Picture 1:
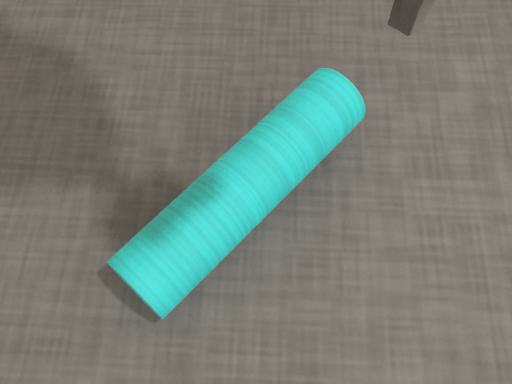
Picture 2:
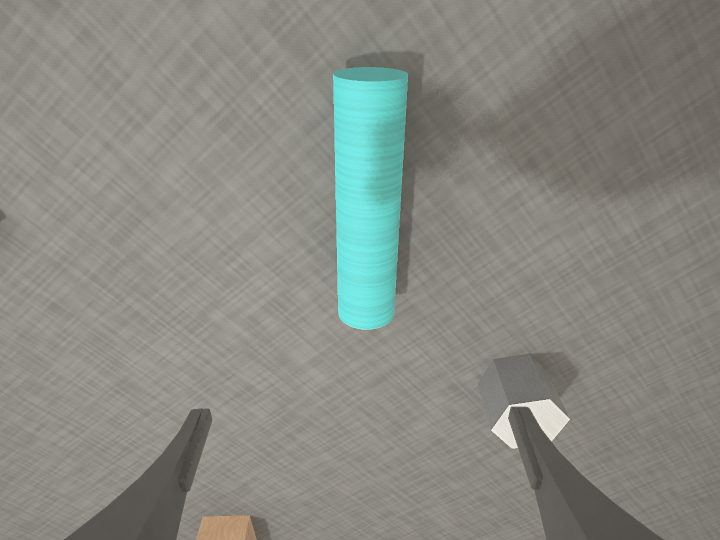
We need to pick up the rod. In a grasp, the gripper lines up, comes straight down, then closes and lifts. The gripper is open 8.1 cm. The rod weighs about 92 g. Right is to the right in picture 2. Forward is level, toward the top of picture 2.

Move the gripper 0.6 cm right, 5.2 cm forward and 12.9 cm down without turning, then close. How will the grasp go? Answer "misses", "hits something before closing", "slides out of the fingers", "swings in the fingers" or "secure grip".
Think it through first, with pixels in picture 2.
Open fingertips: [281, 102] and [464, 101]
Their height above the table: 1.5 cm
Way in: clear.
The fingers overlap it by 1.7 cm from their tips.
Width at the pads: 3.1 cm
Once gripped, the pads press on it head-on.
Weight: about 92 g
Center of mass: [368, 209], 5.2 cm horizontally from the middle of where it's gripped
The pads can hold that.
Answer: secure grip

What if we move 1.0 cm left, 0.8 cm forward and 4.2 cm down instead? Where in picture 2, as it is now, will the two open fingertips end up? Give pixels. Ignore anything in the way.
[210, 298] and [451, 297]

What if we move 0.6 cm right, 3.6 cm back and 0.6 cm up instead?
[246, 509] and [514, 507]

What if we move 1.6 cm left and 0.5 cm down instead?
[158, 400] and [447, 398]

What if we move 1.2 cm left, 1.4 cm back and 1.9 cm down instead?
[196, 396] and [448, 394]

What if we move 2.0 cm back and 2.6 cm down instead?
[240, 393] and [478, 392]

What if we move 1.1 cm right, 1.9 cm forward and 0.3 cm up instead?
[241, 371] and [571, 369]

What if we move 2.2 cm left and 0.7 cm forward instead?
[121, 394] and [428, 392]
